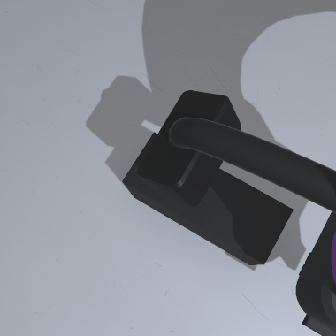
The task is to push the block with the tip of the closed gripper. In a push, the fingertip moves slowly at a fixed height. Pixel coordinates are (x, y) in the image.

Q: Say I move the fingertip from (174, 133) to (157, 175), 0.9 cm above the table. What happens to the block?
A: It slides, and turns counterclockwise by about 25° (seen from above).
